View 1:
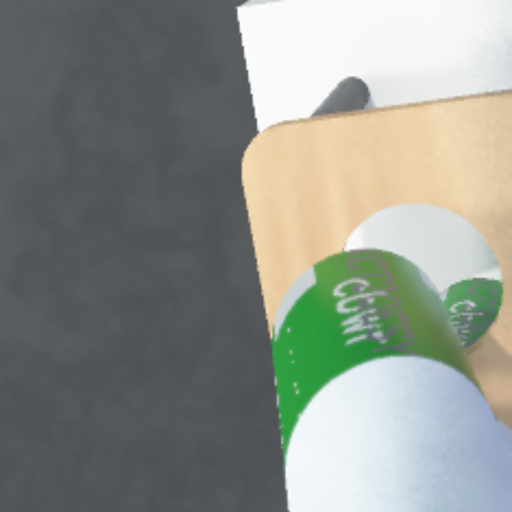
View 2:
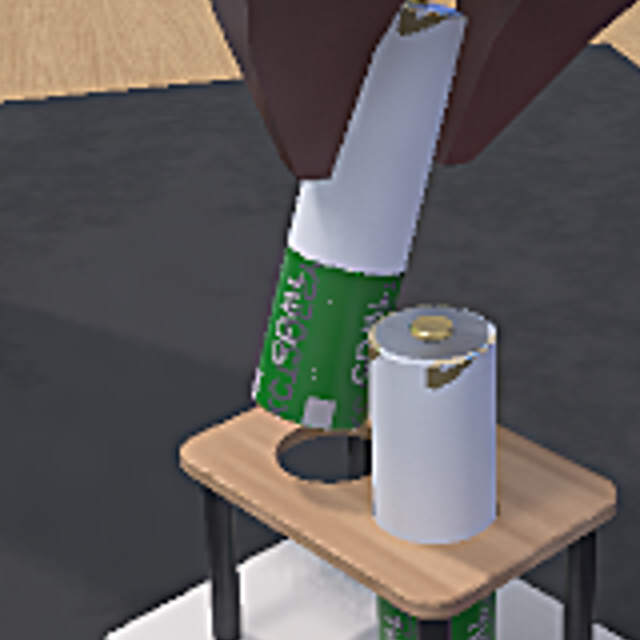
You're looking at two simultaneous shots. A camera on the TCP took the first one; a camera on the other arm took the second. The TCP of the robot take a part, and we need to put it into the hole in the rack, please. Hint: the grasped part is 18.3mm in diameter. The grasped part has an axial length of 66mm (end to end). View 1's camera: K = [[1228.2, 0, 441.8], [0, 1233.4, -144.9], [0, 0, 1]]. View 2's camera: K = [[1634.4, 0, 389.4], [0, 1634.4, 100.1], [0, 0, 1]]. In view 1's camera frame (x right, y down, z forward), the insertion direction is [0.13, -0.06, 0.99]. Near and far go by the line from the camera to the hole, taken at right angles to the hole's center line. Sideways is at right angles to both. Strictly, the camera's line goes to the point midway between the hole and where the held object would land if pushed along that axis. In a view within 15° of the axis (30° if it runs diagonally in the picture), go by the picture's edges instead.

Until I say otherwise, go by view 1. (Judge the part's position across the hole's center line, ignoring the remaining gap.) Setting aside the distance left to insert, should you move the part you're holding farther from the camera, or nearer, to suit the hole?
Nearer

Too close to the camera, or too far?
Too far.

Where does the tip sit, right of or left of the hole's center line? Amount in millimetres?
Left, 4.0 mm

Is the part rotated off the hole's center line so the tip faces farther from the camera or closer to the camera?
Farther

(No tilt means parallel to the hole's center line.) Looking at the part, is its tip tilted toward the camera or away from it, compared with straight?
away
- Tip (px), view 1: [359, 333]
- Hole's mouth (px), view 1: [418, 286]
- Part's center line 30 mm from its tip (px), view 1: [403, 496]
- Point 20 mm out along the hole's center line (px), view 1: [387, 372]
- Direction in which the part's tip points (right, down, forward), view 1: [-0.18, -0.05, 0.98]
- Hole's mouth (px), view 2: [333, 450]
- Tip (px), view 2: [309, 408]
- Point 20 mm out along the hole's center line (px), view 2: [329, 337]
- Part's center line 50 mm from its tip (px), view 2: [384, 97]
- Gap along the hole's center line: 9.8 mm
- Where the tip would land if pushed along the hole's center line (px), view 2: [312, 463]
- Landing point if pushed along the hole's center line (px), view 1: [376, 294]

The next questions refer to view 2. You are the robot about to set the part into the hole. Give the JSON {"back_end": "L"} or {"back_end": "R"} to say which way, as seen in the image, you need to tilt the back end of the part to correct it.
{"back_end": "L"}
